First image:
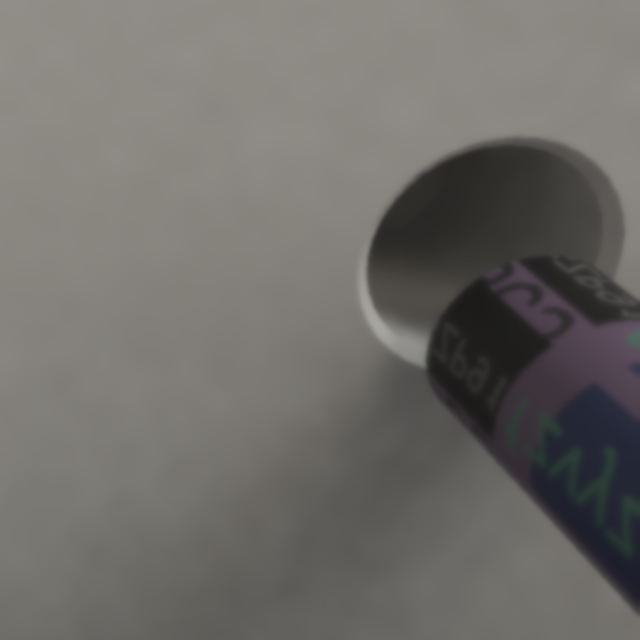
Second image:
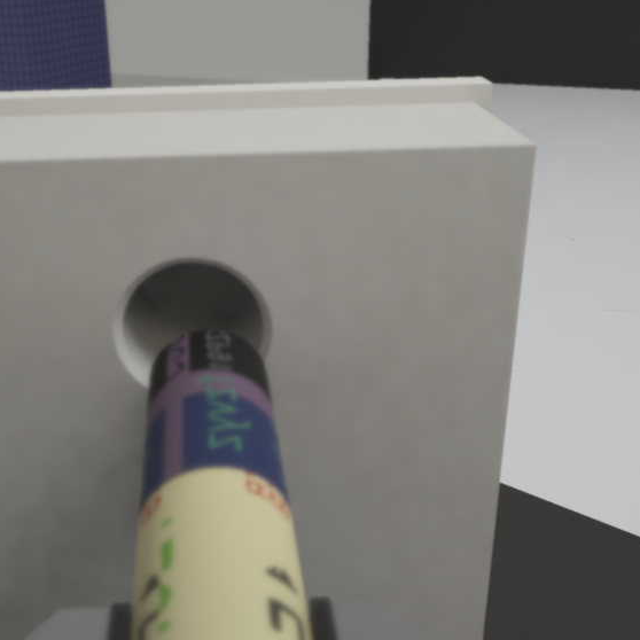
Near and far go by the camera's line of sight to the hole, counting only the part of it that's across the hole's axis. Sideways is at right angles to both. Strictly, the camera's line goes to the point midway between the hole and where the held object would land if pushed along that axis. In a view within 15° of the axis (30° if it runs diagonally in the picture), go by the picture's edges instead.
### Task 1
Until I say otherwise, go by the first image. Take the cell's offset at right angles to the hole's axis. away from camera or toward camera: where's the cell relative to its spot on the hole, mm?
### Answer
away from camera, 4.7 mm
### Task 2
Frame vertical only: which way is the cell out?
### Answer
Toward the bottom
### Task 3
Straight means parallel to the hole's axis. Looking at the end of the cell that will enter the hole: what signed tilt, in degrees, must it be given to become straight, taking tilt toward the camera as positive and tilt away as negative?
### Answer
-4°
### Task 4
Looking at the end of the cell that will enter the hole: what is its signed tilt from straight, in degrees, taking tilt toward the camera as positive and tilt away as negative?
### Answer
4°
